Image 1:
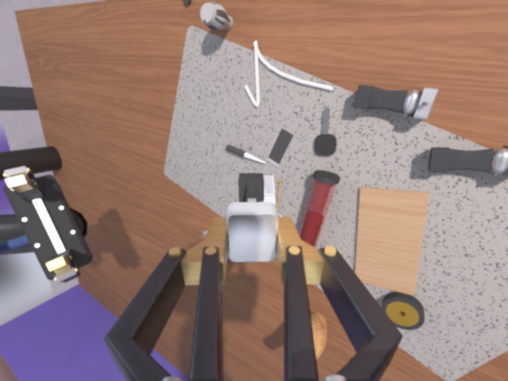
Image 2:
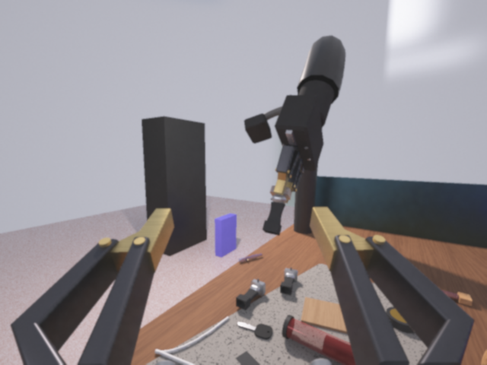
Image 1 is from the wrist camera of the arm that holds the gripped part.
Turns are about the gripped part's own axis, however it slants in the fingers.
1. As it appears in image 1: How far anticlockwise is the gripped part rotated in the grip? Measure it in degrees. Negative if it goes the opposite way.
0
